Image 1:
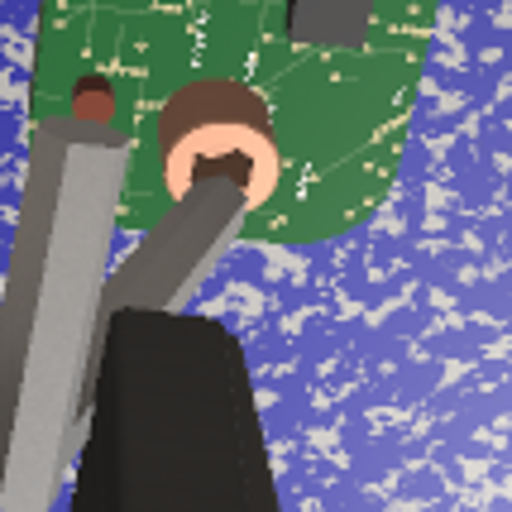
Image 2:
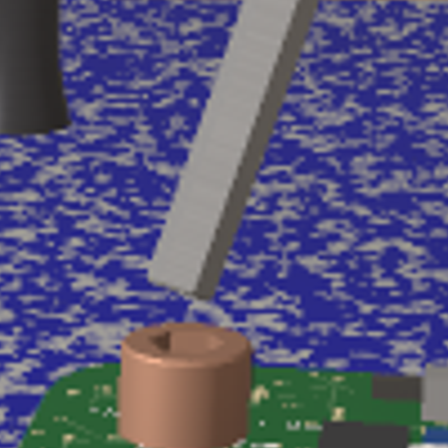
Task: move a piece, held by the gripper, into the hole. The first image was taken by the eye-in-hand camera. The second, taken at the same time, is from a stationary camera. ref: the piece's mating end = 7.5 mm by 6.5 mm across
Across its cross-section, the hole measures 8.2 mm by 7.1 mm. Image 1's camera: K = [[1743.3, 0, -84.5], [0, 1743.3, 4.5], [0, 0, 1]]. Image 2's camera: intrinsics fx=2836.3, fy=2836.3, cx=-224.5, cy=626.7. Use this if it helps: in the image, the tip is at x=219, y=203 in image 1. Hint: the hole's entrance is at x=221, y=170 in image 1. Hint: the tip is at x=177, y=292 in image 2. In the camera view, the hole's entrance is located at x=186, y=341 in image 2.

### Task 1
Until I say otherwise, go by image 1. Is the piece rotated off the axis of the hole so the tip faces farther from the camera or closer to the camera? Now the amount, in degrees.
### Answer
21° farther

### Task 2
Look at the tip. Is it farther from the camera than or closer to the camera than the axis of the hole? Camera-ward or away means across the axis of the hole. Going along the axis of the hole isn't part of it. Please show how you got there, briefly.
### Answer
Image 1: tip at x=219, y=203, hole at x=221, y=170
Image 2: tip at x=177, y=292, hole at x=186, y=341
Let g be the gap along the axis, d the offset away from image 1's camera, and s the offset to the right in image 1
s ≈ -0.9 mm
In image 1 it looks 3.7 mm out along the axis: 0.55 g + 0.84 d = 3.7
In image 2 it looks 5.2 mm out along the axis: 0.95 g - 0.06 d - 0.31 s = 5.2
Solving: g = 5.2 mm, d = 1.0 mm
Final answer: farther

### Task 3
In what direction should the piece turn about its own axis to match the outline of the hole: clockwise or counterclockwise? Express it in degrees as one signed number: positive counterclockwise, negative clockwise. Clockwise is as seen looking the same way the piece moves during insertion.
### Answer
2

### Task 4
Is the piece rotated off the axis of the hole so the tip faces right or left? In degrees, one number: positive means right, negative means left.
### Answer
14

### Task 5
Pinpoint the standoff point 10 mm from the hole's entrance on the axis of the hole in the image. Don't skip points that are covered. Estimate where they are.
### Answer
x=230, y=218

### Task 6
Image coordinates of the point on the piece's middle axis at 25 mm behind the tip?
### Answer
x=169, y=265

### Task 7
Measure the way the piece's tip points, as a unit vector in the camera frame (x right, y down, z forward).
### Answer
[0.37, -0.15, 0.92]

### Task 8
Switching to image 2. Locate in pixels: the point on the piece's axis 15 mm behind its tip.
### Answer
x=226, y=156

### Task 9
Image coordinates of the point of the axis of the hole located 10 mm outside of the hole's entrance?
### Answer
x=190, y=251

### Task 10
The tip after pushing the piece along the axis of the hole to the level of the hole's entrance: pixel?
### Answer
x=175, y=339

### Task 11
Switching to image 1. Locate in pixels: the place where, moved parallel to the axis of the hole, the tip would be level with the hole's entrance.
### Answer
x=215, y=178
